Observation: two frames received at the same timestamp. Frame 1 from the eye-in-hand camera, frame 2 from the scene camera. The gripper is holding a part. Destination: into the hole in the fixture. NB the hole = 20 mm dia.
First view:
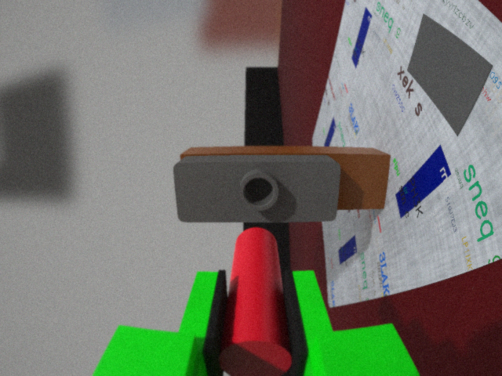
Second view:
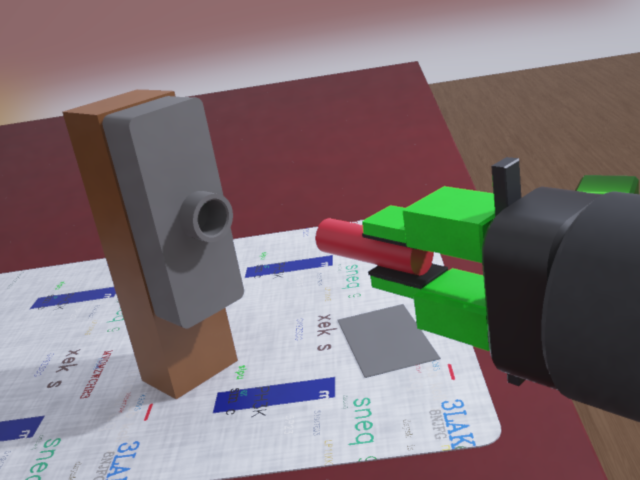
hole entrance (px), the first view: (258, 192)
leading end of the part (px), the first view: (256, 246)
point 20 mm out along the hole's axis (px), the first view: (259, 202)
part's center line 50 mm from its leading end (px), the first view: (255, 342)
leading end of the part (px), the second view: (327, 235)
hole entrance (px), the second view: (213, 218)
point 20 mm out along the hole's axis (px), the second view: (236, 223)
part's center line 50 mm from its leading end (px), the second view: (410, 253)
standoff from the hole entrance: 84.4 mm
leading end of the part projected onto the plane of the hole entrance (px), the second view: (219, 211)
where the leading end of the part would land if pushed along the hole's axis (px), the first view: (255, 185)
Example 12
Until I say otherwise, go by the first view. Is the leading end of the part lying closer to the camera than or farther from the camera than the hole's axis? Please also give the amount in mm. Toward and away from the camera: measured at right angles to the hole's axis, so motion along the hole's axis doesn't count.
closer, 4.9 mm
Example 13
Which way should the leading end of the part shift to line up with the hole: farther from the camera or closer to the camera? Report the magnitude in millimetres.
farther, 4.9 mm
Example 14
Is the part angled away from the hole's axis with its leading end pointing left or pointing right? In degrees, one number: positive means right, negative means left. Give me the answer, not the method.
0.3
